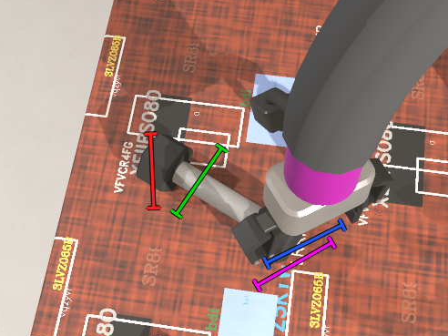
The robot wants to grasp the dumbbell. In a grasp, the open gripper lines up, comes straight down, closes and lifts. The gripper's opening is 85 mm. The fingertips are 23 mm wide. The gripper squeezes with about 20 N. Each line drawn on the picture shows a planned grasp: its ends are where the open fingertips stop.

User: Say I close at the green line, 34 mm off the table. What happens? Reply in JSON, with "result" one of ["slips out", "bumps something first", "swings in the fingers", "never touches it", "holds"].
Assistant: {"result": "slips out"}
